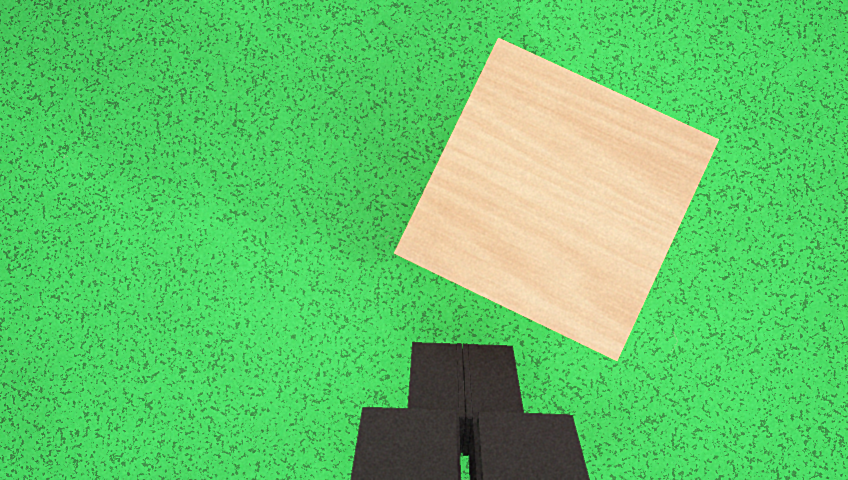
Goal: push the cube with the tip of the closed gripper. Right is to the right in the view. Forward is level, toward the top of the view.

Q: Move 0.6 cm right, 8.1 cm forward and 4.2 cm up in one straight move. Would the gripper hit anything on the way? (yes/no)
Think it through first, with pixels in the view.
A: Path of the gripper's tip: (460, 362) to (498, 40)
Height above the table: 3.2 cm to 7.5 cm
After 1.2 cm, a finger hits the cube at (518, 311).
Answer: yes
